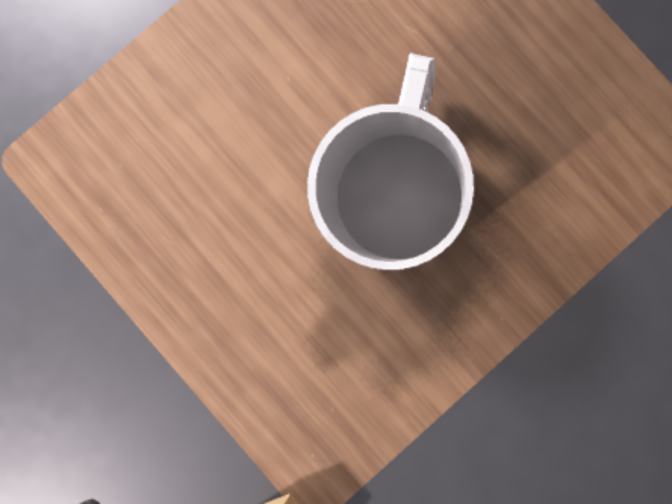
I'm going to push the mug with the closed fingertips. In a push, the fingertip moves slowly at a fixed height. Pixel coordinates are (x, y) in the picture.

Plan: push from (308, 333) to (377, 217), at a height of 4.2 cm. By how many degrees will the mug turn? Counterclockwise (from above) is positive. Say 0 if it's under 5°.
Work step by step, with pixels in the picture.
In the picture, it goes mostly up.
The center of mass is at (398, 181).
The push's line passes through the center of mass.
Pushing up, through the center of mass, slides it with almost no turn.
Answer: 0
